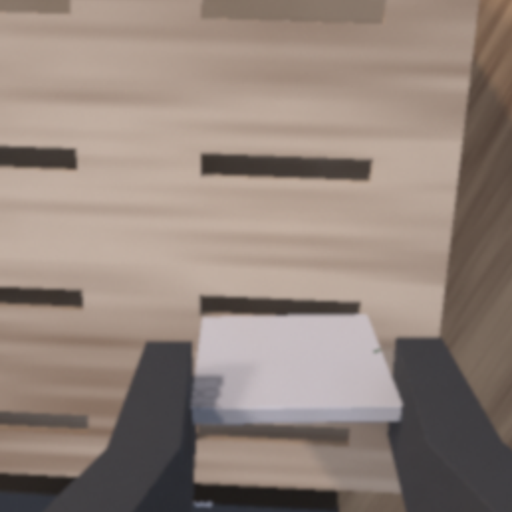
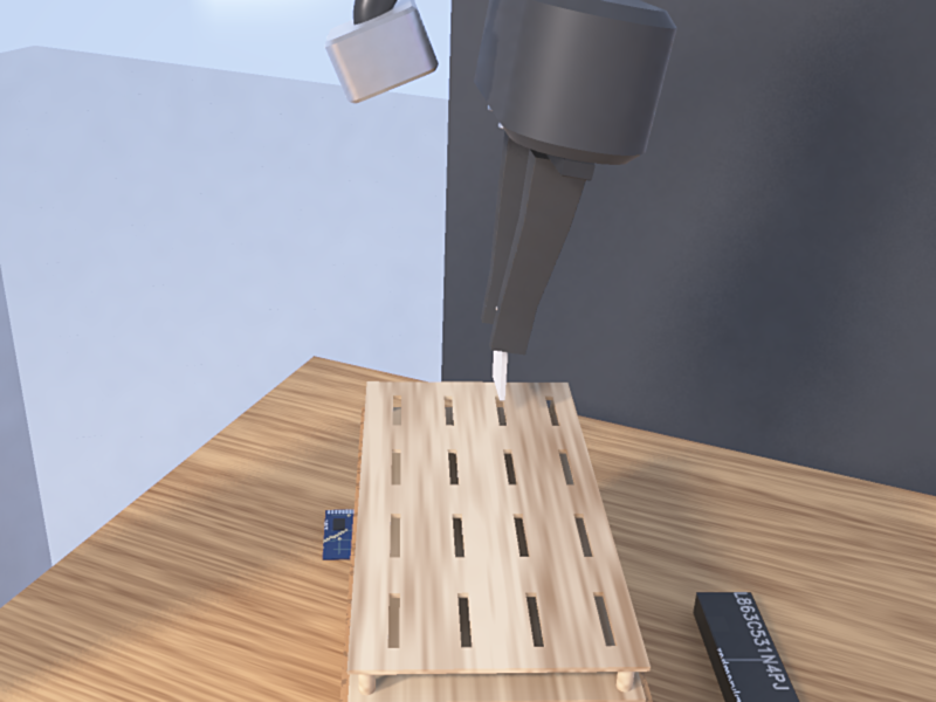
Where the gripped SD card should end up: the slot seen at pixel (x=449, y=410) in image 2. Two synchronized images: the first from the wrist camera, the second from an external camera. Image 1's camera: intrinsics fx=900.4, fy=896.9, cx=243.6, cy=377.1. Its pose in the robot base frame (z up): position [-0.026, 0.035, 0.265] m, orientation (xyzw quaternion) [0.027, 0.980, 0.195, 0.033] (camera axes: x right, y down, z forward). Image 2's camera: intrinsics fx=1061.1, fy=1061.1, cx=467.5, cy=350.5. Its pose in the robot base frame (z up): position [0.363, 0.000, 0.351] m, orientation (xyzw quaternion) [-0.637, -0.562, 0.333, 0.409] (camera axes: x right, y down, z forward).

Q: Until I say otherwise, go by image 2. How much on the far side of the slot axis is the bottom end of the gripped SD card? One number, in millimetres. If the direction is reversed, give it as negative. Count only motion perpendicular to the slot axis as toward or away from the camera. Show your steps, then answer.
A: Leading end at (498, 388), slot at (449, 410)
Gap along the axis ≈ 10.3 mm
Pushed straight in, it lands at (497, 409)
Its miss has a component of 2.9 px away from the camera
Scale that way ≈ 1.16 px/mm
Offset = 2.9 / 1.16 = 2.5 mm
So: 2.5
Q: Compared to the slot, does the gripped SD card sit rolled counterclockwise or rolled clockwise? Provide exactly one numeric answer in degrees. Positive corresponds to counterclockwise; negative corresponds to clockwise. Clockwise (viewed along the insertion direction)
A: 2
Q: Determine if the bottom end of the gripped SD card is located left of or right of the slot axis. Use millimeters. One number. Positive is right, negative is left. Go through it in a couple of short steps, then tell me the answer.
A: Leading end at (498, 388), slot at (449, 410)
Gap along the axis ≈ 10.3 mm
Pushed straight in, it lands at (497, 409)
Its miss has a component of 48.3 px right
Scale that way ≈ 2.36 px/mm
Offset = 48.3 / 2.36 = 20.5 mm
So: 20.5
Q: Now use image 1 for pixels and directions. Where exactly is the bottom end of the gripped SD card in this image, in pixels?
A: (284, 322)
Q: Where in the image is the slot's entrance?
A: (285, 168)
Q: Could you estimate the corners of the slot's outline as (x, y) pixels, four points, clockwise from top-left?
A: (200, 152), (372, 159), (370, 183), (200, 176)
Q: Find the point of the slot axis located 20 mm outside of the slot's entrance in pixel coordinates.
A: (284, 194)
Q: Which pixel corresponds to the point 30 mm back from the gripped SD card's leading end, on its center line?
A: (295, 407)
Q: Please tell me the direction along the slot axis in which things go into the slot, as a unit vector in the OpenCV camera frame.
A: [0.05, -0.38, 0.92]
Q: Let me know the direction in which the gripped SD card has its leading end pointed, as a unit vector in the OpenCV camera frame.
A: [0.00, -0.39, 0.92]
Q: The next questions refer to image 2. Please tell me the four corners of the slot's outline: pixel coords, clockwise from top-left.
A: (444, 395), (452, 395), (454, 425), (446, 425)
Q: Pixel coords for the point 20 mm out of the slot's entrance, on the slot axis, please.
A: (450, 368)
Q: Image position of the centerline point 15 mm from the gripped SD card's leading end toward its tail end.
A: (500, 355)
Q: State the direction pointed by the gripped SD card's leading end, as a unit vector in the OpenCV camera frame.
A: [-0.03, 0.92, 0.39]
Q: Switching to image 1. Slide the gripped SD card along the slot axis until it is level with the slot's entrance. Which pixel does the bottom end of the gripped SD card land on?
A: (285, 300)
